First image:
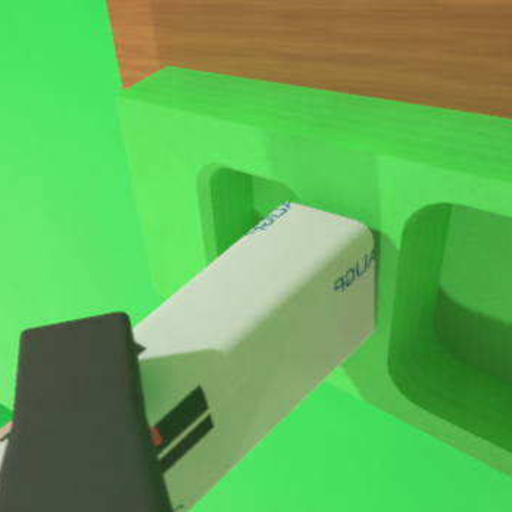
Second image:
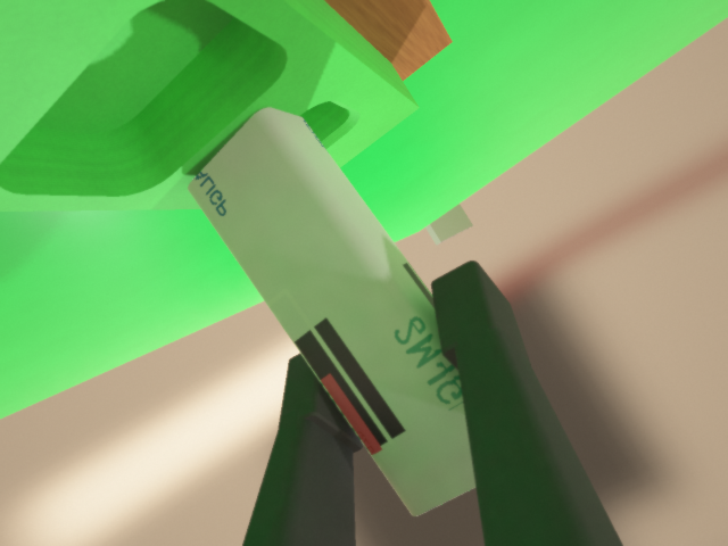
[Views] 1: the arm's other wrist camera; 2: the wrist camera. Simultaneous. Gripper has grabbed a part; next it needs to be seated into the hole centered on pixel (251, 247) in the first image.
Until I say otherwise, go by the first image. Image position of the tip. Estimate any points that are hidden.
[327, 270]
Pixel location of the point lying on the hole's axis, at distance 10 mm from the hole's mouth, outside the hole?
[219, 271]
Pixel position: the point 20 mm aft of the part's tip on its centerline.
[257, 332]
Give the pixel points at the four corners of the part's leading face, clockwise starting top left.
[278, 198], [373, 225], [375, 339], [291, 304]
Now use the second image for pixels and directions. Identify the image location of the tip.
[247, 153]
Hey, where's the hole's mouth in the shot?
[294, 150]
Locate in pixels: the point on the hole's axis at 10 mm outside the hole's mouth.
[313, 182]
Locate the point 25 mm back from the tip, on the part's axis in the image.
[309, 241]
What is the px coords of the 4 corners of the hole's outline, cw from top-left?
[223, 183], [321, 102], [359, 119], [274, 187]
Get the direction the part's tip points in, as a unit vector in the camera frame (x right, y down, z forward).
[-0.58, -0.81, 0.10]
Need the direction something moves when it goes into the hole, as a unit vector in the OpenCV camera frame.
[-0.52, -0.85, 0.07]
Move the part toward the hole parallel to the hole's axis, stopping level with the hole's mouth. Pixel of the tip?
[244, 149]
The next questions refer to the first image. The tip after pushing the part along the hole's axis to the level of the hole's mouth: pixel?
[331, 266]
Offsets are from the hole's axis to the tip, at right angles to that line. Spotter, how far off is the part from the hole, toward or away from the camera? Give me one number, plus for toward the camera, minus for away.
+15 mm
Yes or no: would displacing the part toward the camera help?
No
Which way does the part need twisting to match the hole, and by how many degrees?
Clockwise, 1.5°
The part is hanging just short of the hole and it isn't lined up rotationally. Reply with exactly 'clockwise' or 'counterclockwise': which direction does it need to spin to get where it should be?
clockwise
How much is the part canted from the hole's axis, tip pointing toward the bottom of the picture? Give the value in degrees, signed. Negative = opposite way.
-3.2
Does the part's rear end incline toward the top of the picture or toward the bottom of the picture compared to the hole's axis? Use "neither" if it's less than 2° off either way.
Down
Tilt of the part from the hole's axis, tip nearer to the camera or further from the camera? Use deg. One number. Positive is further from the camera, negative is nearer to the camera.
-3.6
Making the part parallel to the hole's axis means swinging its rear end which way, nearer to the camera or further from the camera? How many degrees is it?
3.6° nearer
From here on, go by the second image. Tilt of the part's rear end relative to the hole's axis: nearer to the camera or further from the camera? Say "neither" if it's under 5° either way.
neither
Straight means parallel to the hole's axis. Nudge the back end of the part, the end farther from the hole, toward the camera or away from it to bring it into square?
Away from it
